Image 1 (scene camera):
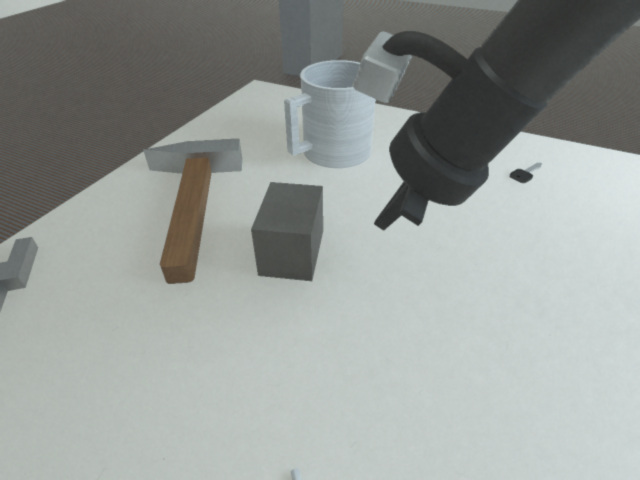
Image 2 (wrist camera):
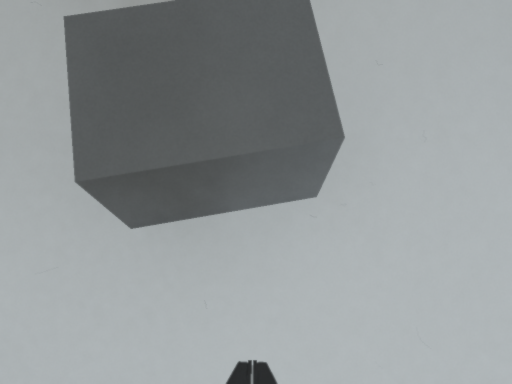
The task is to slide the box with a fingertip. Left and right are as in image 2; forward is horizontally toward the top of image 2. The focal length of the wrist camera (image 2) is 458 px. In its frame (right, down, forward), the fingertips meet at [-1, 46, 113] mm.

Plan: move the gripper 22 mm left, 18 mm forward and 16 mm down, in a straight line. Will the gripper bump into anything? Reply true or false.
false
